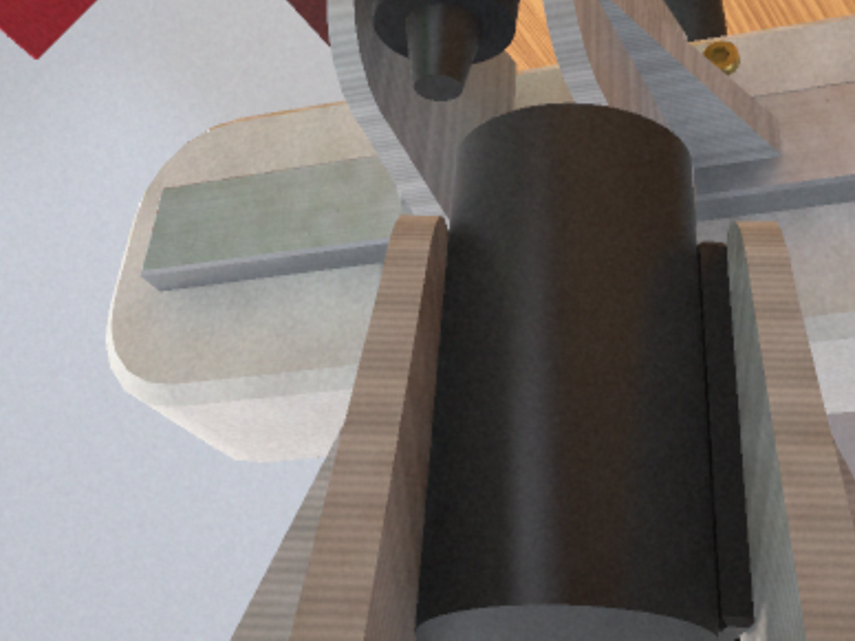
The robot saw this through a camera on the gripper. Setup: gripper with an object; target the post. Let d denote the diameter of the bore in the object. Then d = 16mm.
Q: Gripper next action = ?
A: Move the object 12.2 mm left and 4.6 mm farther from the camera. Then slide it straight on.
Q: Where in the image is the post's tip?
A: [438, 88]
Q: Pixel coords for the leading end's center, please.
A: [573, 163]
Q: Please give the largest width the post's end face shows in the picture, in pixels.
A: 49 px
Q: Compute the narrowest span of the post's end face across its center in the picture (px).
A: 26 px
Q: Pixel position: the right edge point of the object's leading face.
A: [690, 170]
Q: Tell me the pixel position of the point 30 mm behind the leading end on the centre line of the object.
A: [567, 562]
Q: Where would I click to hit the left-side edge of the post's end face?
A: [413, 86]
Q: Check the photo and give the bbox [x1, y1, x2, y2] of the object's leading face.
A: [456, 100, 692, 218]
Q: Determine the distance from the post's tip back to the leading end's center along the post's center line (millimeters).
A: 9.5 mm
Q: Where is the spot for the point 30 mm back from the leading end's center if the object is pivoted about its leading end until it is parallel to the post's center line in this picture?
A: [567, 562]
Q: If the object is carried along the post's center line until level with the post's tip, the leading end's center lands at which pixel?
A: [574, 68]
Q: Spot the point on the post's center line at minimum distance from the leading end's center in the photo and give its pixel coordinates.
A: [428, 182]
